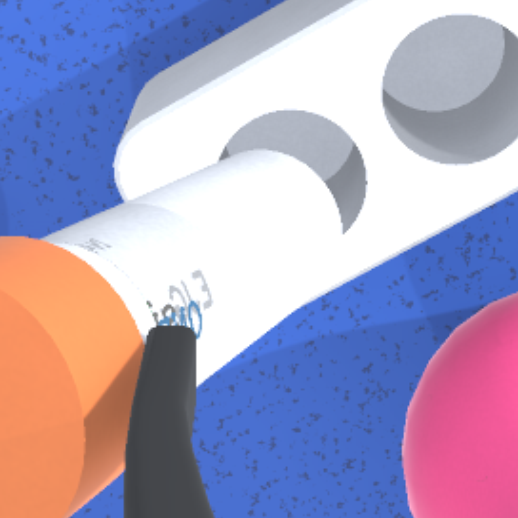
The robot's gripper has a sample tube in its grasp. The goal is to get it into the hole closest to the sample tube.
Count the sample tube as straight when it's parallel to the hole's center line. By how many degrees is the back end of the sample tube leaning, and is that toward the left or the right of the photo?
20°, toward the left.
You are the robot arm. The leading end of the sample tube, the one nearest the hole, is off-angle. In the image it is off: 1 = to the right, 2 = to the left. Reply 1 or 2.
1
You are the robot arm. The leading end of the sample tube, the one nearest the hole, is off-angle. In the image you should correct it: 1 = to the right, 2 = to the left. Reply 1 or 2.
2
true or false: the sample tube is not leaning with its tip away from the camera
false
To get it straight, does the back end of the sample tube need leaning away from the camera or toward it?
Away from the camera
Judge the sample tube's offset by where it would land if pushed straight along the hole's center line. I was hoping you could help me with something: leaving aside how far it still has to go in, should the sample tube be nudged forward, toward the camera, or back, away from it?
back
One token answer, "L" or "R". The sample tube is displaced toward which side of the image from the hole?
L
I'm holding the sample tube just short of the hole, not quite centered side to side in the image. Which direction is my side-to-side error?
Leftward.
